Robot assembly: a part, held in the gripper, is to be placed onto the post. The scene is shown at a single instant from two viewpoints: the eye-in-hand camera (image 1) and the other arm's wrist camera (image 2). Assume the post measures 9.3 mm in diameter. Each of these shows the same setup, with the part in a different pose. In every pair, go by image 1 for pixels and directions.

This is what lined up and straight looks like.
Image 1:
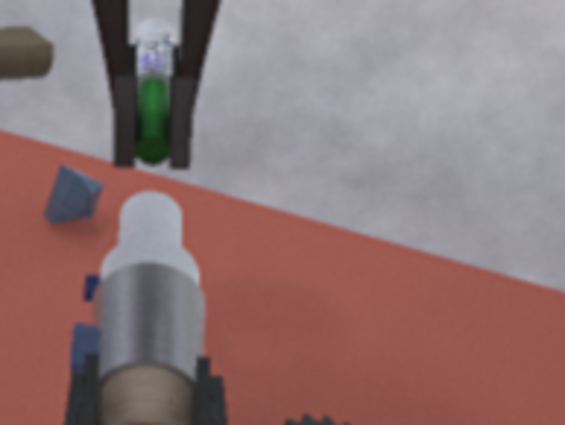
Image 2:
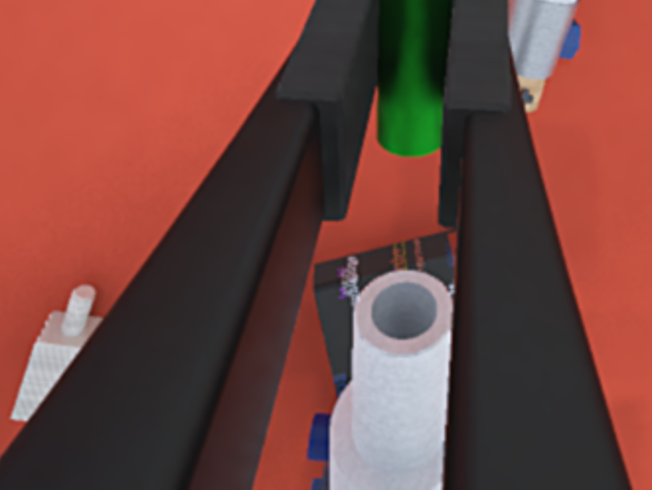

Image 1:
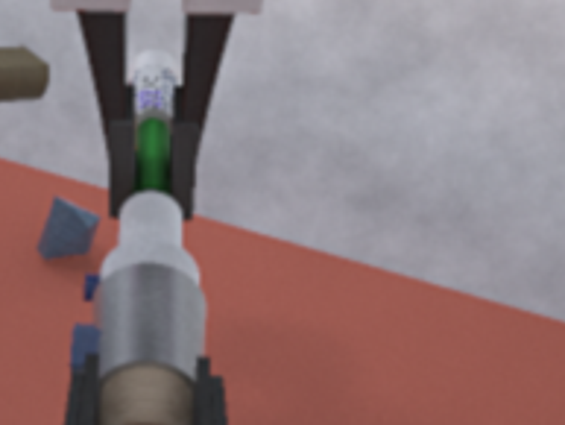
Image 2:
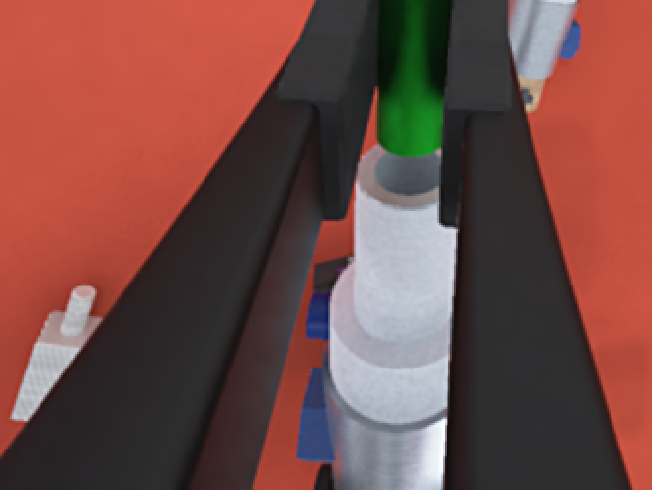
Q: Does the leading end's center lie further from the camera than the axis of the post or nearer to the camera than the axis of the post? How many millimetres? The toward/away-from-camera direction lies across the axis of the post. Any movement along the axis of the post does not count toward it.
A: 0.0 mm
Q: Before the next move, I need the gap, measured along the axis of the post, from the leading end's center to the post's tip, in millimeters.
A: 5.6
